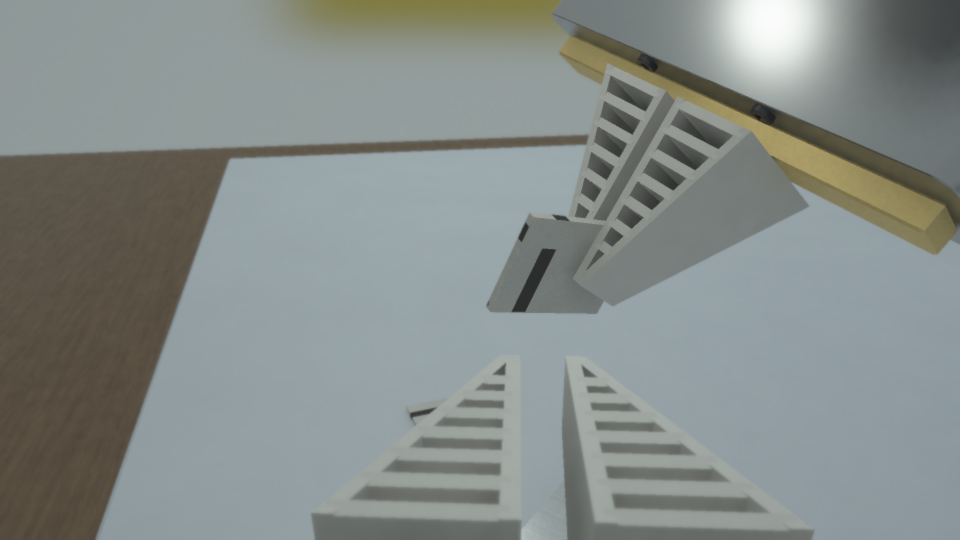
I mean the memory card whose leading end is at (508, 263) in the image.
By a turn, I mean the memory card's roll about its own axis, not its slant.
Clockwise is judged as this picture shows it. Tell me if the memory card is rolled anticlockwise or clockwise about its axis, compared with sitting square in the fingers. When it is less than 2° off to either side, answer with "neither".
Clockwise

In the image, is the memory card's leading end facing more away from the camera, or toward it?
Toward
